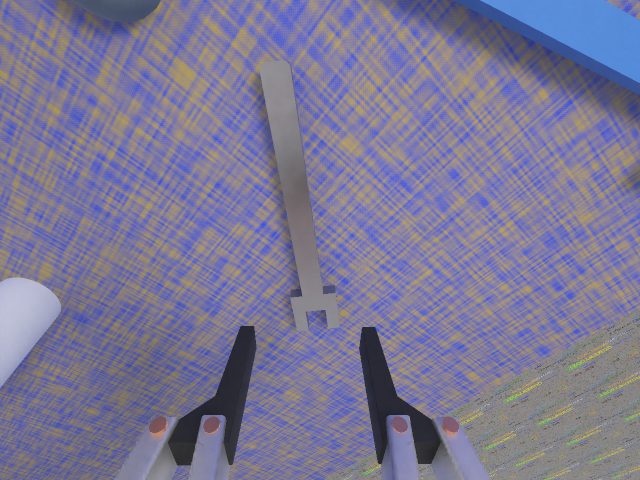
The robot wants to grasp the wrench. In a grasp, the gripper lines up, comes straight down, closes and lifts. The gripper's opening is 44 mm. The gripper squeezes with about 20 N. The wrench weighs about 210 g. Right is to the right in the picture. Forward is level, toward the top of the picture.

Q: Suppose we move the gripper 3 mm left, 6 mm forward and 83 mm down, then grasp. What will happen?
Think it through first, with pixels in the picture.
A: Open fingertips: (271, 230) and (340, 231)
Their height above the table: 5 mm
Way in: clear.
The fingers overlap it by 4 mm from their tips.
Width at the pads: 16 mm
Once gripped, the pads press on it head-on.
Weight: about 210 g
Center of mass: (303, 235), 4 mm horizontally from the middle of where it's gripped
The pads can hold that.
Answer: It's held firmly, and lifts cleanly.

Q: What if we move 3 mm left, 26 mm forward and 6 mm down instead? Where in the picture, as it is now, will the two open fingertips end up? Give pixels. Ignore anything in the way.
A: (244, 279) and (356, 281)

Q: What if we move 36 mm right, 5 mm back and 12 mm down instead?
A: (339, 323) and (433, 324)

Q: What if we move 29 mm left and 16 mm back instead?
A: (192, 363) and (292, 363)

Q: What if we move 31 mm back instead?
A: (262, 383) and (356, 383)
